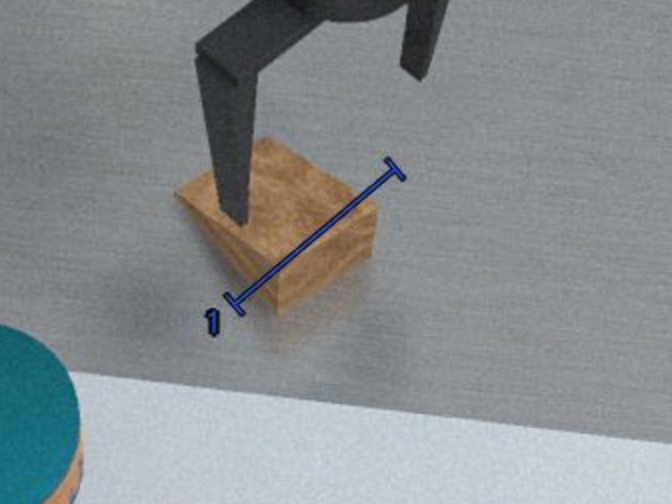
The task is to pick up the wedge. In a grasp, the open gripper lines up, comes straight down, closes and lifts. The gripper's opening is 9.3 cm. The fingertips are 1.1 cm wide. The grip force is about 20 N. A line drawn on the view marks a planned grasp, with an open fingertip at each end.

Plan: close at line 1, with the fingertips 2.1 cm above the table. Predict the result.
It's held firmly, and lifts cleanly.
